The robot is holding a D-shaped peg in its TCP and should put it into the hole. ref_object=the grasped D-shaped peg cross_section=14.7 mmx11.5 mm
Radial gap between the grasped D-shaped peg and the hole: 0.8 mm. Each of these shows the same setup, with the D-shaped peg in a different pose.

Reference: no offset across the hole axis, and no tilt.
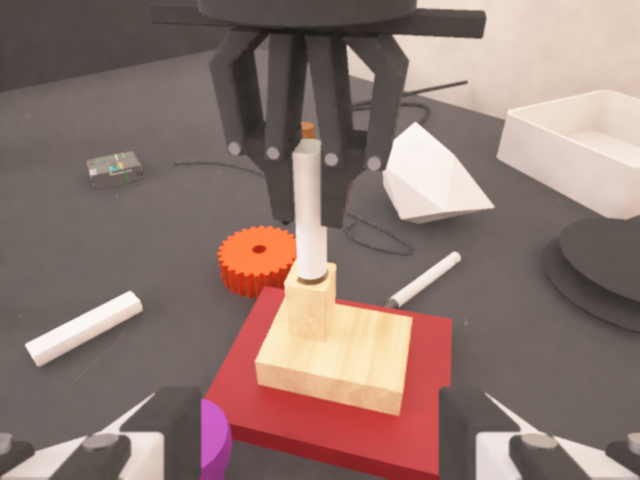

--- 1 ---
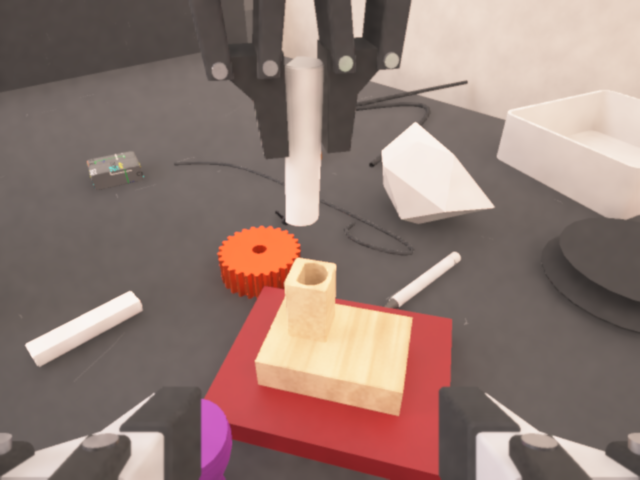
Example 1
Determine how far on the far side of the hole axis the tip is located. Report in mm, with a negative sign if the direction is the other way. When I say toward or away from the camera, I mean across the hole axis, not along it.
-4.0

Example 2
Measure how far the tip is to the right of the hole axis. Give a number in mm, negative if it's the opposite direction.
-3.7

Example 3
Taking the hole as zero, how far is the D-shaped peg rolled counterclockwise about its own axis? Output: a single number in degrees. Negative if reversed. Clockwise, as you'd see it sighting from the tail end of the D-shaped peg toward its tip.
-1

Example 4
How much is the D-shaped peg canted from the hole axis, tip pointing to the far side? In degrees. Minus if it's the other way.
0

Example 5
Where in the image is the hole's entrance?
(310, 273)

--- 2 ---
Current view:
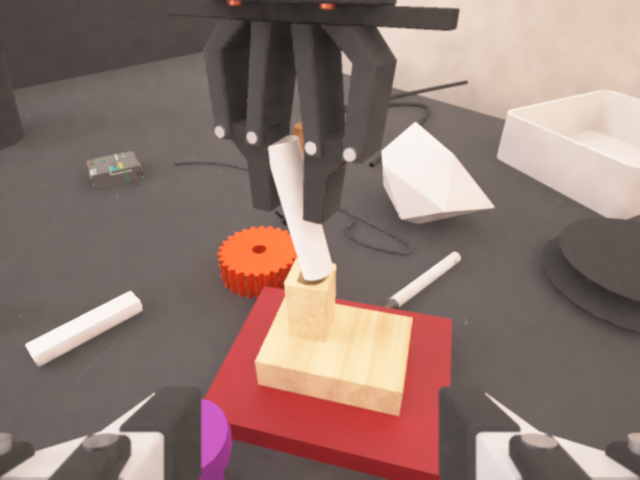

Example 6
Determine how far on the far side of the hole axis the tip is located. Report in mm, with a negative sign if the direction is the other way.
-3.8

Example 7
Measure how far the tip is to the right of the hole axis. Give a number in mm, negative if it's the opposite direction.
3.0

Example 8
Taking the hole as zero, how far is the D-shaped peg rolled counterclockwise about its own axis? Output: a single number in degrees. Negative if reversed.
-1

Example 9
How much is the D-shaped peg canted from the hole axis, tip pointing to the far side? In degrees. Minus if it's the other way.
-12

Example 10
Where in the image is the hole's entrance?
(310, 273)

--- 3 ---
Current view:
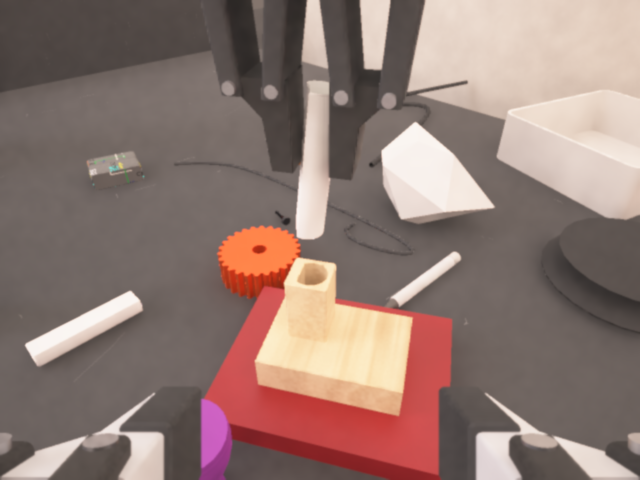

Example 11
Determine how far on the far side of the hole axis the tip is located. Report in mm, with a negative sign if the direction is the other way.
-0.9

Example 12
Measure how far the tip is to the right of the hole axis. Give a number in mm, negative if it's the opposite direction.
-1.4

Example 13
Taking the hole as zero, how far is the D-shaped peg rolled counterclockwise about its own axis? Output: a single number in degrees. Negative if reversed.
19

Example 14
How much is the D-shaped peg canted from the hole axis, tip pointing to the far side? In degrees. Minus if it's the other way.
1

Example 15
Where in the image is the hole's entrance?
(310, 273)

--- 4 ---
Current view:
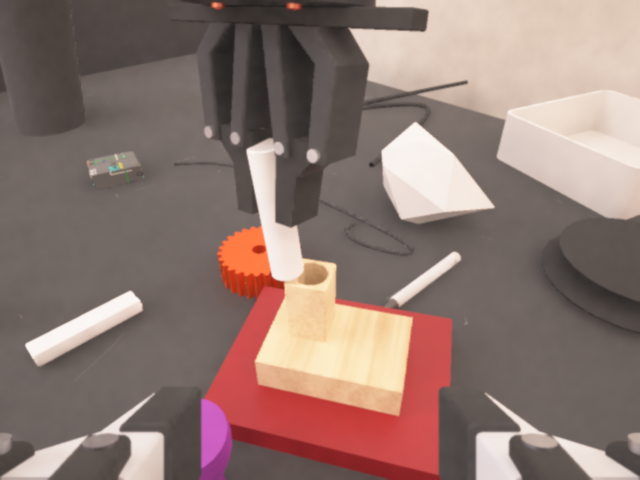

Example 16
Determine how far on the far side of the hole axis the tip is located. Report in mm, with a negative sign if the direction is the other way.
-0.2

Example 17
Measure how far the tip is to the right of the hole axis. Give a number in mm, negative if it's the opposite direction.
-10.6

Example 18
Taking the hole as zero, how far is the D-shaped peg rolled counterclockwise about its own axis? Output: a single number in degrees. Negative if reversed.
-22

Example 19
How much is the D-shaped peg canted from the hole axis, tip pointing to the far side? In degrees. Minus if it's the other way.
-5

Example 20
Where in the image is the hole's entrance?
(310, 273)
